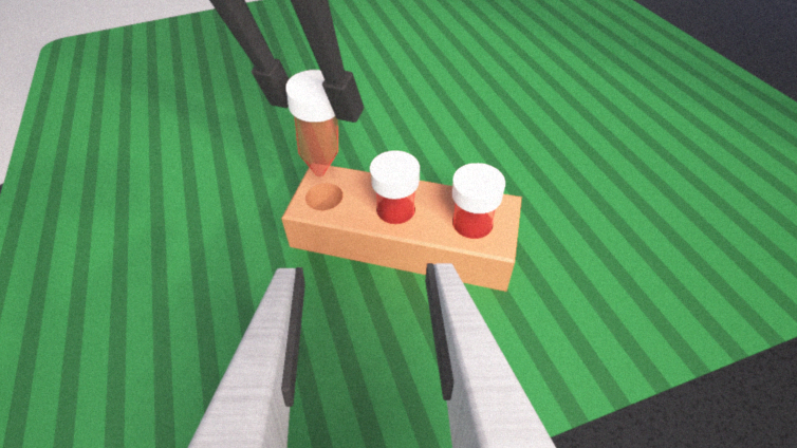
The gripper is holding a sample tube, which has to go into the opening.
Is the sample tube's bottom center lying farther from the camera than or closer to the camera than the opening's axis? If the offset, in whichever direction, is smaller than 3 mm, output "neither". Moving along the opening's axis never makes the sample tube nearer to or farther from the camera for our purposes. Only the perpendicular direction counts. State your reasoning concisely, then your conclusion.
Bottom at [319, 173], opening at [324, 196]
Gap along the axis ≈ 17.7 mm
Pushed straight in, it lands at [324, 199]
Its miss has a component of 3.4 px closer to the camera
Scale that way ≈ 1.5 px/mm
Offset = 3.4 / 1.5 = 2.3 mm
Answer: neither

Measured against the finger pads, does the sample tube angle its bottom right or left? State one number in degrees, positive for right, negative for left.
-9

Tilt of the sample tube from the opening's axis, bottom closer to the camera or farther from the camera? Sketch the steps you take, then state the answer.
Bottom at [319, 173]
30 mm back along its center line: [316, 123]
If it were straight, that would be at [309, 120]
The difference has a component of 3.1 px closer to the camera
At about 1.52 px/mm, that's 3.1 / 1.52 = 2.0 mm
Its upper end leans asin(2.0 / 30) = 4° that way, so its bottom points farther from the camera
Answer: Farther

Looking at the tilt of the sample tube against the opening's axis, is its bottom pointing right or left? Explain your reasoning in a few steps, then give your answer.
Bottom at [319, 173]
30 mm back along its center line: [316, 123]
If it were straight, that would be at [309, 120]
The difference has a component of 6.1 px right
At about 2.47 px/mm, that's 6.1 / 2.47 = 2.5 mm
Its upper end leans asin(2.5 / 30) = 5° that way, so its bottom points left
Answer: Left
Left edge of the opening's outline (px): [305, 199]
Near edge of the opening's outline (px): [326, 210]
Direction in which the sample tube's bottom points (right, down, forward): [-0.05, 0.64, 0.77]
